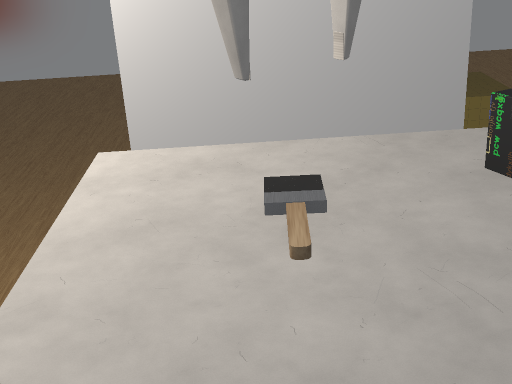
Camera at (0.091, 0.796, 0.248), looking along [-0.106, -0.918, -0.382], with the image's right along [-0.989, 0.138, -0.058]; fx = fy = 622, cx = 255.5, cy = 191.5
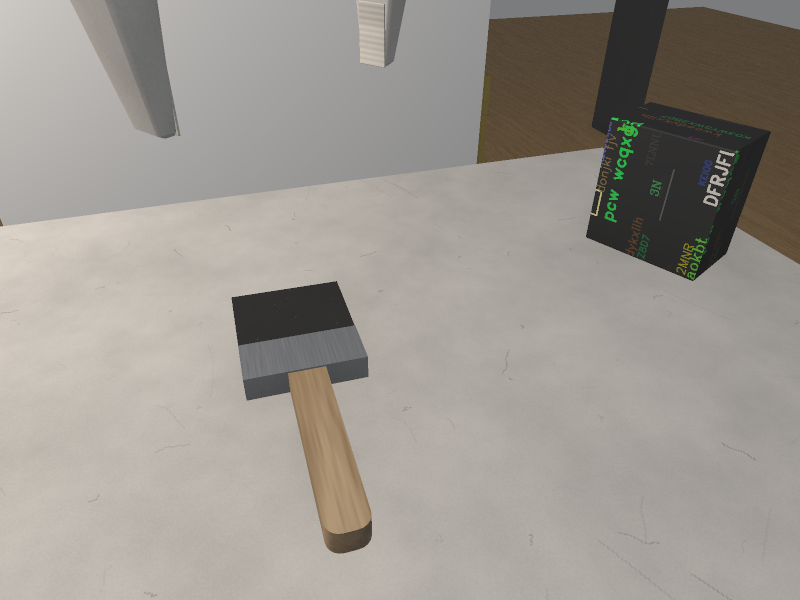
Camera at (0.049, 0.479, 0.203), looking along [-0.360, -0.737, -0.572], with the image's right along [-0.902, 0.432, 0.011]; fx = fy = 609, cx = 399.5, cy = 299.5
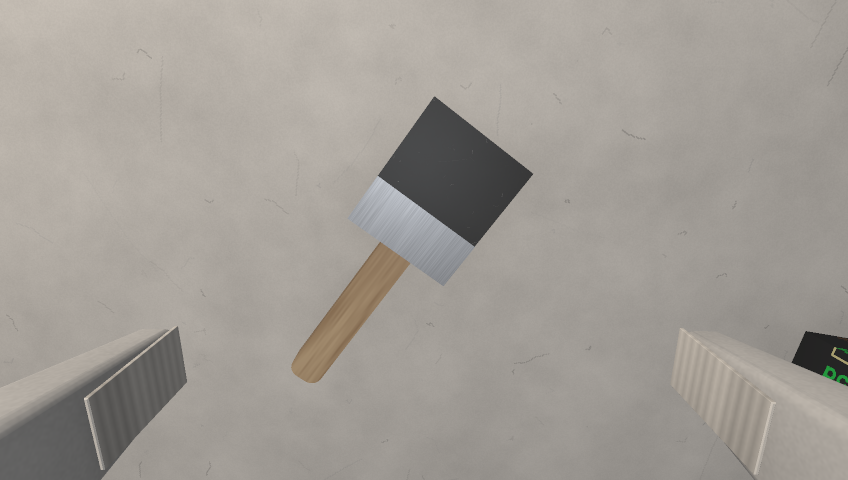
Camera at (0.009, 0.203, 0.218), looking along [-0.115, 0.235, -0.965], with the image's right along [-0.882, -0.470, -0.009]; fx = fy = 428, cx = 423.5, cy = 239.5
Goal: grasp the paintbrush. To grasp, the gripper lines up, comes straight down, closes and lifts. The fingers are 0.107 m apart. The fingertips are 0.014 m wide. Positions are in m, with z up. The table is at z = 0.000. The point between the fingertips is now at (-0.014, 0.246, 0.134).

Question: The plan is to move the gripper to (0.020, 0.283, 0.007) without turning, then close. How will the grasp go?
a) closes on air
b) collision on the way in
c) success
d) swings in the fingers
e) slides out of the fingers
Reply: b

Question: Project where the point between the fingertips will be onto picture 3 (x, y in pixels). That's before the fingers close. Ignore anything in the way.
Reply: (336, 256)
